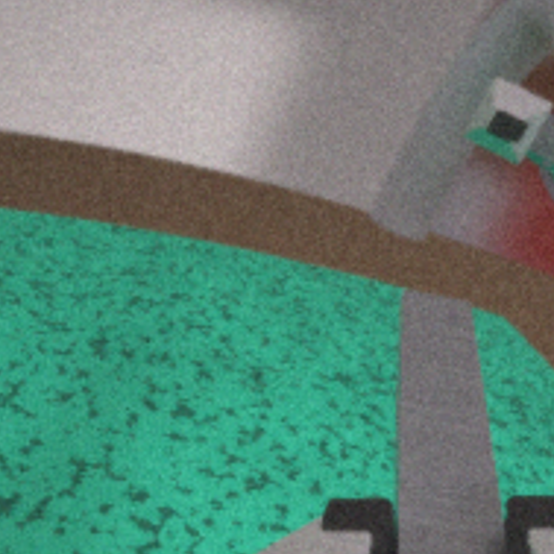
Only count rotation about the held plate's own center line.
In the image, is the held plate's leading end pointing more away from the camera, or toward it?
Away

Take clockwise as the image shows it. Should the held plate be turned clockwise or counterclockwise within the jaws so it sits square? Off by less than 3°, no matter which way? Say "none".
Counterclockwise

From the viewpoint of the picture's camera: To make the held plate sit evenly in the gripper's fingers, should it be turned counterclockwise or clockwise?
Counterclockwise
